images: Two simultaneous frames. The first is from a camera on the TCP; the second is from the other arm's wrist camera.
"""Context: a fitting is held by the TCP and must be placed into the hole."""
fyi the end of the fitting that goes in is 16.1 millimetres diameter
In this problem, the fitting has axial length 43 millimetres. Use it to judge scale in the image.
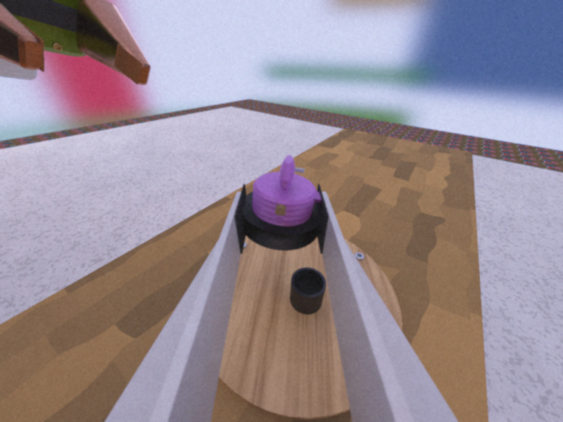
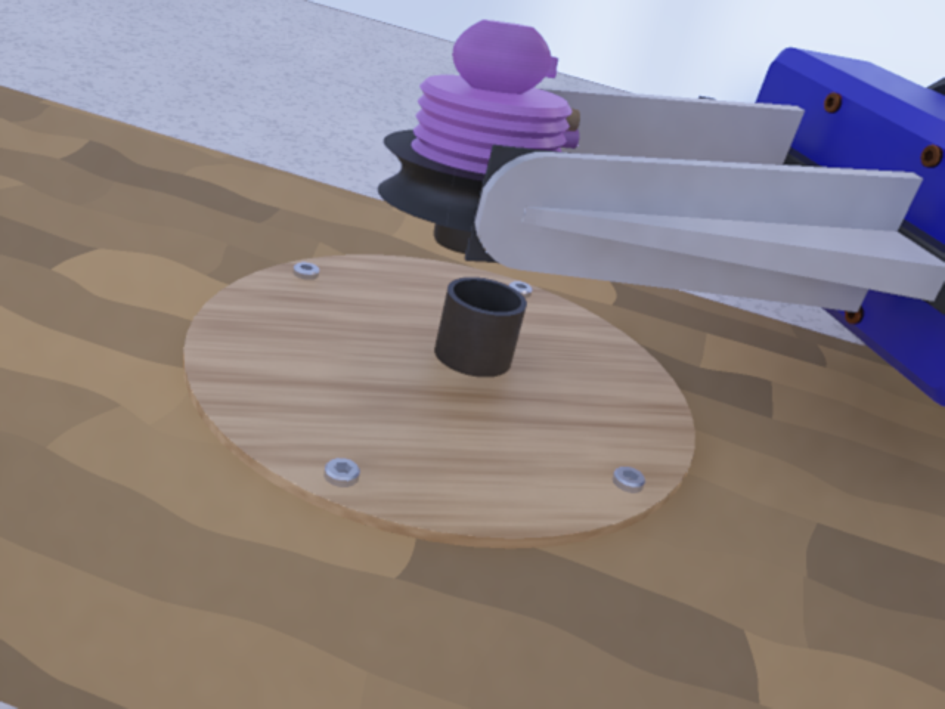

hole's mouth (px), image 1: (308, 281)
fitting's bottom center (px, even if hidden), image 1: (278, 234)
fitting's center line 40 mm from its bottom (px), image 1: (287, 166)
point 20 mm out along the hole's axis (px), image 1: (312, 256)
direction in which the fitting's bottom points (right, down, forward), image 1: [-0.11, 0.81, 0.57]
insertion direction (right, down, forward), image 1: [-0.02, 0.81, 0.59]
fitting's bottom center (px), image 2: (471, 243)
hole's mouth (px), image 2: (487, 295)
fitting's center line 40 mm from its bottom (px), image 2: (505, 41)
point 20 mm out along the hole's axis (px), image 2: (506, 216)
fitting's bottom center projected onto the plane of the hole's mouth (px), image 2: (451, 330)
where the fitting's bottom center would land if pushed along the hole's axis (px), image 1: (278, 260)
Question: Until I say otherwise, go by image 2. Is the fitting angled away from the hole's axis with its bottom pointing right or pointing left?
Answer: right
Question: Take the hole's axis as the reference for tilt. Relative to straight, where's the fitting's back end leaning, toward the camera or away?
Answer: It's leaning away from the camera.
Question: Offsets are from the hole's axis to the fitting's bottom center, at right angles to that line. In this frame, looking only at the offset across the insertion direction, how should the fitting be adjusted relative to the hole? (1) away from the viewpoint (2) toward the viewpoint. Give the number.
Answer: 1
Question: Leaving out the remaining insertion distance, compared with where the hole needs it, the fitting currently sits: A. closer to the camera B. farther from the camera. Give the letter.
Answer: A
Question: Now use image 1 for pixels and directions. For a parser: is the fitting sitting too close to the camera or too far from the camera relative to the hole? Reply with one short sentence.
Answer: It is too far from the camera.
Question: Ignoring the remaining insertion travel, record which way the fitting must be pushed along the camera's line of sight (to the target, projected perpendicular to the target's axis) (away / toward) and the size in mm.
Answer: Toward, 12.7 mm
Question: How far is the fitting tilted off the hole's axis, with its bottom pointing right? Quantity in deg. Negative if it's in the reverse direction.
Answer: -5
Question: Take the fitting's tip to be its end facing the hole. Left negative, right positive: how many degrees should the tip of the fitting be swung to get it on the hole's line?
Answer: 5°
